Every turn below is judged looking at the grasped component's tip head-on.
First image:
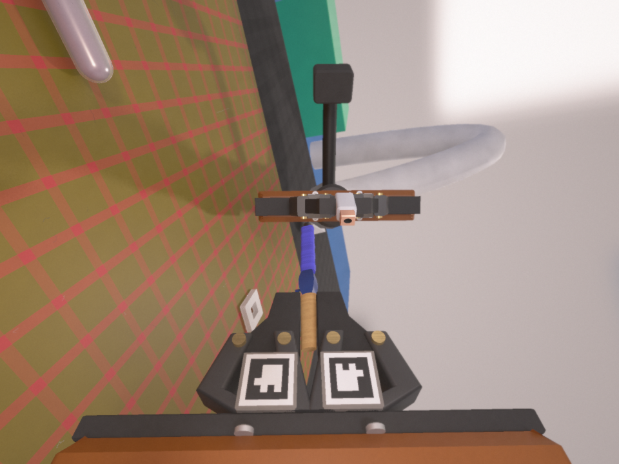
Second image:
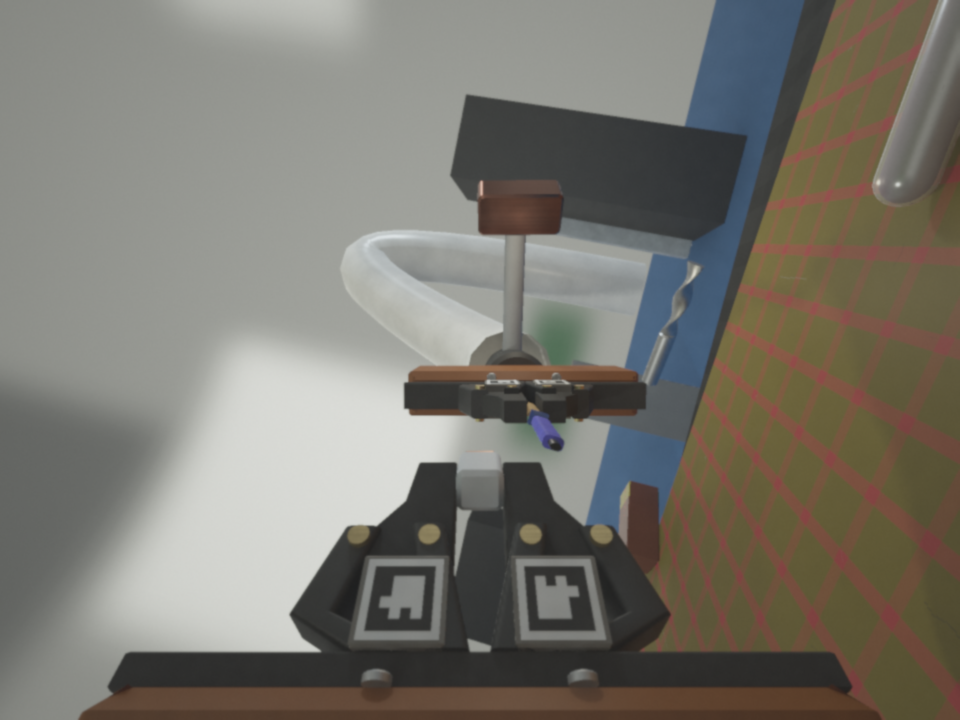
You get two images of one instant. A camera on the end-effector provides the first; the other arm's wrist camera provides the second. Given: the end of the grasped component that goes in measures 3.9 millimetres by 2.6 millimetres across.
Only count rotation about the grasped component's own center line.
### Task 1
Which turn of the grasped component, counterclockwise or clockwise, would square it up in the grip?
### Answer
counterclockwise
